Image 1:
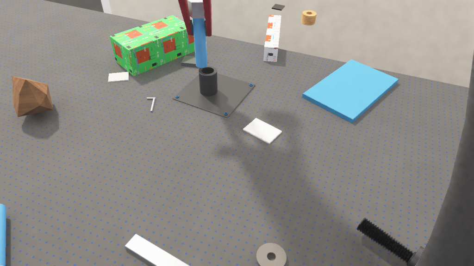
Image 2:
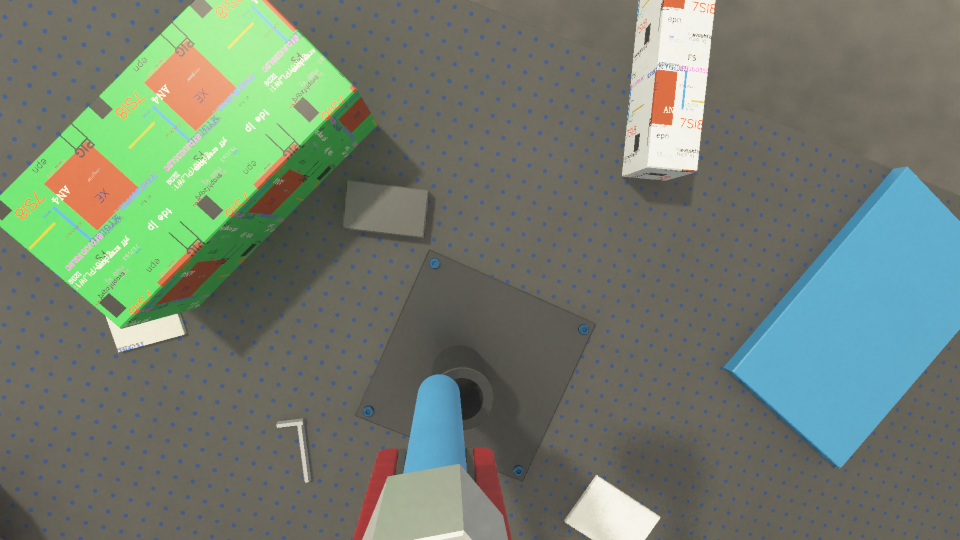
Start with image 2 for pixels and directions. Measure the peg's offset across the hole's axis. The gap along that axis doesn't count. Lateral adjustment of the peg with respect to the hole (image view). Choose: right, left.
Right
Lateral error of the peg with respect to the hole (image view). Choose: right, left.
Left
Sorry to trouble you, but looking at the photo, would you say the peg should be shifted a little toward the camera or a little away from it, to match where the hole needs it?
away
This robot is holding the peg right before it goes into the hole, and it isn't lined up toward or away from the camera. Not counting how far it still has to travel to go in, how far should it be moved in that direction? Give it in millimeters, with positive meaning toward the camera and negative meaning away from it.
-4.9 mm
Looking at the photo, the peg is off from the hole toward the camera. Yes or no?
Yes
